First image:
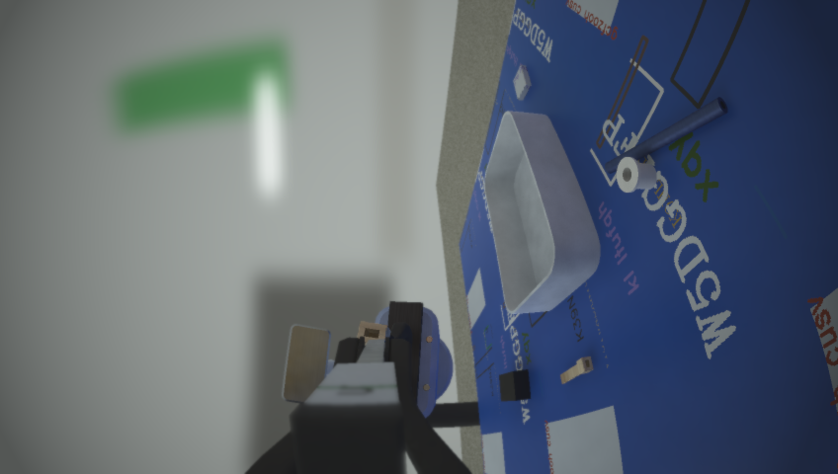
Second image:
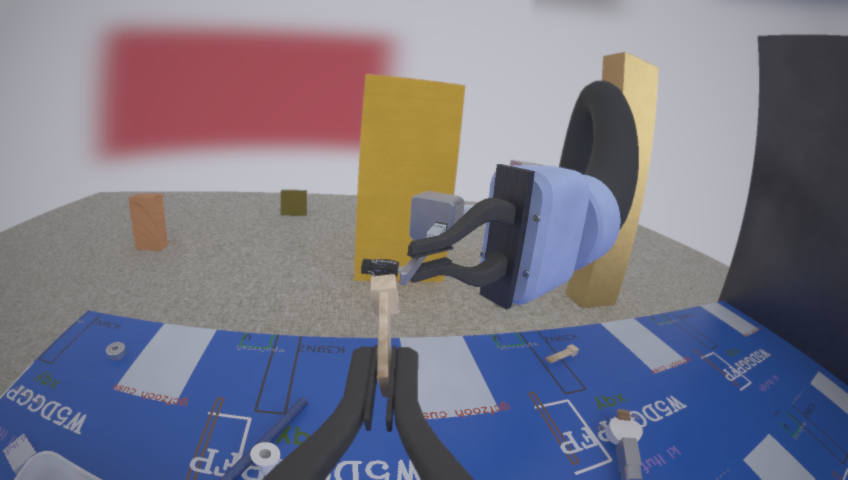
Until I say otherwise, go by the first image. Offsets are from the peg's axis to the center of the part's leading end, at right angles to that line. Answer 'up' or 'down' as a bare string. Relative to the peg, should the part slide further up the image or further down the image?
down
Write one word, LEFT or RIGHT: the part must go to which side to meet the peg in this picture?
RIGHT
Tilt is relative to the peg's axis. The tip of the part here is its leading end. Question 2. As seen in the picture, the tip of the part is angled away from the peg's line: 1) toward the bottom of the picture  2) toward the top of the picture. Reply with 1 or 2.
2
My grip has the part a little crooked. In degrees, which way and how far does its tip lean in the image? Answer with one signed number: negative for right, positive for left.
10°
